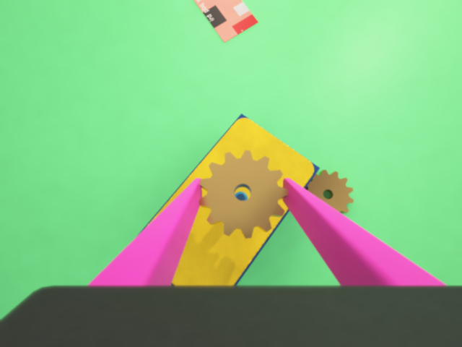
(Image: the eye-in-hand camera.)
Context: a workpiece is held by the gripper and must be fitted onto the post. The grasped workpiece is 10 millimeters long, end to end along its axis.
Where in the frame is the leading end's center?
(242, 194)
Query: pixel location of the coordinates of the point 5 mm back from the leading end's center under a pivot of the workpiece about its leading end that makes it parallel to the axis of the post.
(242, 193)
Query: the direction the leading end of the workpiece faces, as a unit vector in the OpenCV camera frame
[0.03, 0.24, 0.97]
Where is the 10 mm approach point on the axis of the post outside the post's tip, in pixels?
(241, 195)
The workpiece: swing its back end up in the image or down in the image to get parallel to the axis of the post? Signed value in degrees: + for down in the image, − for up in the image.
0.0
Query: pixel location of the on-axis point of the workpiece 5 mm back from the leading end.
(242, 193)
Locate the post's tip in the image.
(240, 198)
